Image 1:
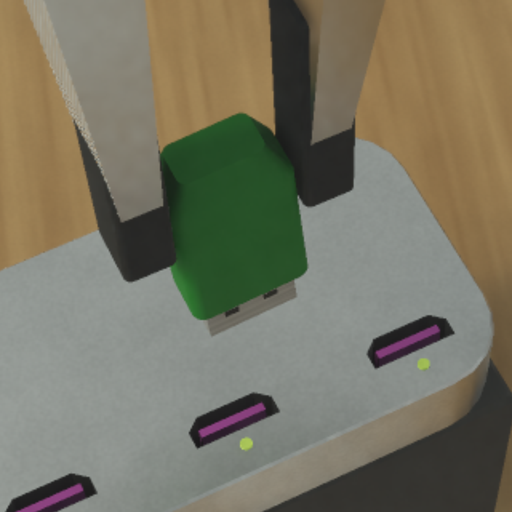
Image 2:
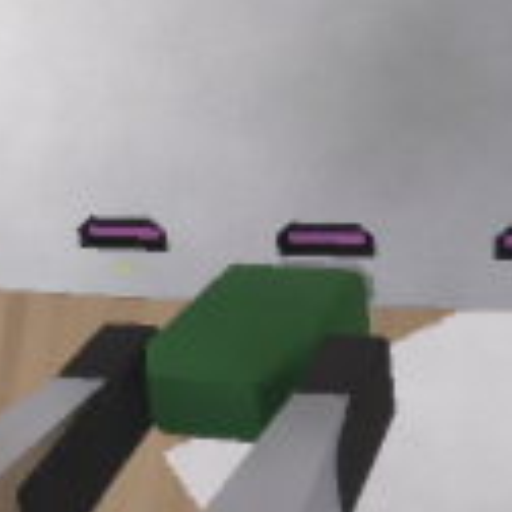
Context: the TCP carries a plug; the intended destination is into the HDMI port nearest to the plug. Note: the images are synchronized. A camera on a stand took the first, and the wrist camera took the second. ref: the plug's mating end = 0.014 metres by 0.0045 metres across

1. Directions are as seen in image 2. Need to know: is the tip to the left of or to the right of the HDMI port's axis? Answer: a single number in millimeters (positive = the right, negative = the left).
6.1
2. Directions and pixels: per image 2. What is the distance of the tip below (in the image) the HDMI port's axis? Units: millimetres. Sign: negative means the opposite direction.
-3.9
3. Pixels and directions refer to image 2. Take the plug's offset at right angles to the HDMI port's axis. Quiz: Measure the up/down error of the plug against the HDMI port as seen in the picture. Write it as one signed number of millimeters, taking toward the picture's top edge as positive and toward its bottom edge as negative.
+3.9 mm
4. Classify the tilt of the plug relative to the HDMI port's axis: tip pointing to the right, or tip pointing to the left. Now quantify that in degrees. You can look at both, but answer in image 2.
right, 3°
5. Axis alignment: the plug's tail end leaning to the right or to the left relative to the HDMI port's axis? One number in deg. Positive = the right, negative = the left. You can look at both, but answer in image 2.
-3
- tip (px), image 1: (248, 306)
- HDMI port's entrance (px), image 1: (231, 417)
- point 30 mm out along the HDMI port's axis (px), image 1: (218, 319)
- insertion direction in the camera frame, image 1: [0.00, 0.39, 0.92]
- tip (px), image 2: (321, 276)
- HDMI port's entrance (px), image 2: (325, 240)
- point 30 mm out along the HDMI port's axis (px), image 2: (264, 323)
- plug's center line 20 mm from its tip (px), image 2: (266, 338)
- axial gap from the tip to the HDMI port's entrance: 23.5 mm
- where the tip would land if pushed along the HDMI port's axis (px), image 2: (364, 215)
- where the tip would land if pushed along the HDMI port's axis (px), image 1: (255, 383)
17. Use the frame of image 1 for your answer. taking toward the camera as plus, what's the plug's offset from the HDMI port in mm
-5.7 mm
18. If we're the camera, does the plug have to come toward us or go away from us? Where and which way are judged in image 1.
toward us
